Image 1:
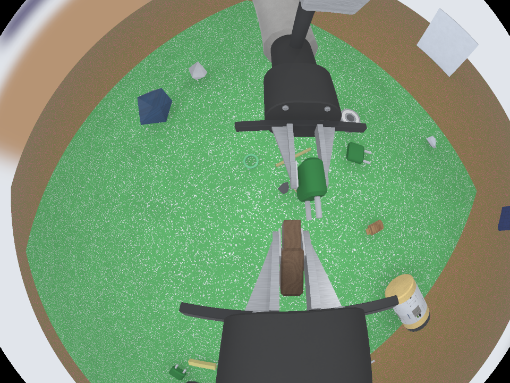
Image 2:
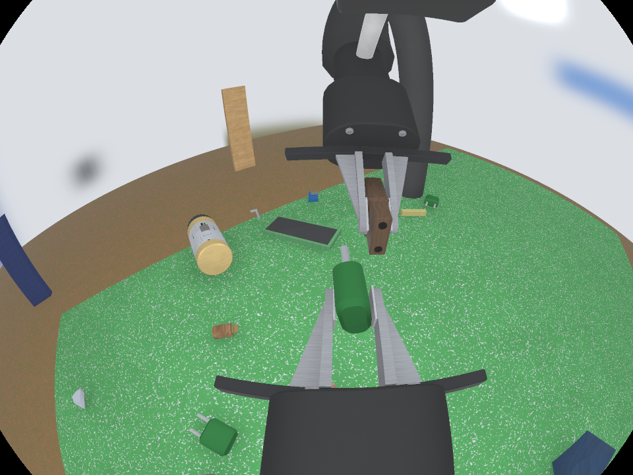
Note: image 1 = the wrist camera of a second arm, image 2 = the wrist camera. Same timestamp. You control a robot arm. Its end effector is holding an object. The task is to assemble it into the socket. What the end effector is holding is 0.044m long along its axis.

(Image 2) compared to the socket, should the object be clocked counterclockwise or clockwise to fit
clockwise

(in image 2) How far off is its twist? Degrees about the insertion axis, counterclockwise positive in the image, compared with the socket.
+12

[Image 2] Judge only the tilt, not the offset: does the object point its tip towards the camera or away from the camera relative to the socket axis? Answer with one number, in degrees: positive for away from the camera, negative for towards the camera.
3

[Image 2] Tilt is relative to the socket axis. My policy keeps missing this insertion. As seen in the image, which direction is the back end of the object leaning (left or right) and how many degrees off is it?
Right, 4 degrees

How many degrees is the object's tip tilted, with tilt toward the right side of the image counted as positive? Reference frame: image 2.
-4°

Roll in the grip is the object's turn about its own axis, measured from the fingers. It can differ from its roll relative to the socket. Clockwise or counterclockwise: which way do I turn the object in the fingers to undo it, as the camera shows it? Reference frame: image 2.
clockwise

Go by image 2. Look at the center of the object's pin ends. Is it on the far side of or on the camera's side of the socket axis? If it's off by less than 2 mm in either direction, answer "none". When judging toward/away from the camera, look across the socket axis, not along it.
Far side

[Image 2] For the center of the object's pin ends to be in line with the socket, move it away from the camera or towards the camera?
Towards

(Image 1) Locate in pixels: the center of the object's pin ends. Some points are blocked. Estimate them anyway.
(313, 219)

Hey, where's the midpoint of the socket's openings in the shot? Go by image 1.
(290, 222)

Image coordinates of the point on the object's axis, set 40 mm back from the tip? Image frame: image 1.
(308, 168)

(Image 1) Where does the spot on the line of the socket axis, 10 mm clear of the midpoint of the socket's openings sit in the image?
(289, 207)

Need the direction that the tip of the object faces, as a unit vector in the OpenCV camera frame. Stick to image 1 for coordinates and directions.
[0.06, 0.98, -0.21]

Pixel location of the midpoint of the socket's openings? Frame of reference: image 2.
(380, 238)

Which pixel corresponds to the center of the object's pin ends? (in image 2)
(346, 258)

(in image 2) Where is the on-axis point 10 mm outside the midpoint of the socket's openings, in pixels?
(383, 250)

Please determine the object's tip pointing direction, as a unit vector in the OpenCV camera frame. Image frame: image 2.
[-0.01, -0.63, 0.78]

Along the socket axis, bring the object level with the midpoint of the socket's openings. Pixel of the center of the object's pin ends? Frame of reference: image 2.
(346, 254)

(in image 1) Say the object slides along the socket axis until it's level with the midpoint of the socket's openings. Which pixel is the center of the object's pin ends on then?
(314, 223)

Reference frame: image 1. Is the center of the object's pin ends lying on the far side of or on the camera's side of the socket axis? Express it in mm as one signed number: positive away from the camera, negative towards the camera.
16.9

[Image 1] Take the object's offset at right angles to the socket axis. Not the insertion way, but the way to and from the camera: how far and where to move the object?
16.9 mm closer to the camera

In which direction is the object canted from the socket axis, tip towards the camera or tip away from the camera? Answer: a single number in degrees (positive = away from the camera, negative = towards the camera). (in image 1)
4

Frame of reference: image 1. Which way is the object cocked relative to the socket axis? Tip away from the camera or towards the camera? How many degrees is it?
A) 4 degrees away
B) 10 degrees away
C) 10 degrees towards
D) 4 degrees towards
A

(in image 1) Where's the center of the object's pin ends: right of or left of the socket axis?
Right
